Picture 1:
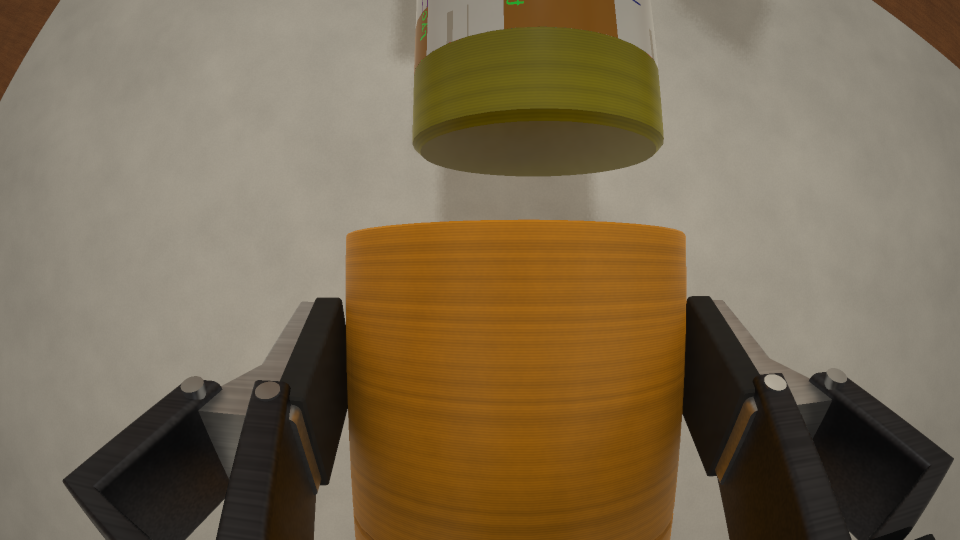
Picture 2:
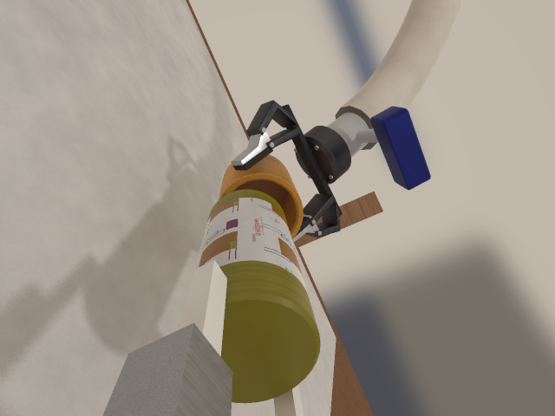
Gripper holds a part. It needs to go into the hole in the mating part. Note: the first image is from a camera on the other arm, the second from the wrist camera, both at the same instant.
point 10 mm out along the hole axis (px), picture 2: (261, 220)
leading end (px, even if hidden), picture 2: (247, 225)
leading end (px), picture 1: (538, 154)
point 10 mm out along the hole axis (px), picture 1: (515, 194)
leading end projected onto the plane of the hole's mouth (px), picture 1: (539, 240)
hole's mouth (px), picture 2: (260, 215)
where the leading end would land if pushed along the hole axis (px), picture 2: (247, 214)
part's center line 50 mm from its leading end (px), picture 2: (248, 256)

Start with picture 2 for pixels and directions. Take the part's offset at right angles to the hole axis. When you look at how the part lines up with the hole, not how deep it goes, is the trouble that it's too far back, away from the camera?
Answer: No

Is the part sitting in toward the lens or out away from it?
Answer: in
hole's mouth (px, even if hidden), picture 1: (515, 237)
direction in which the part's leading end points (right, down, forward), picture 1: [0.00, 1.00, -0.03]
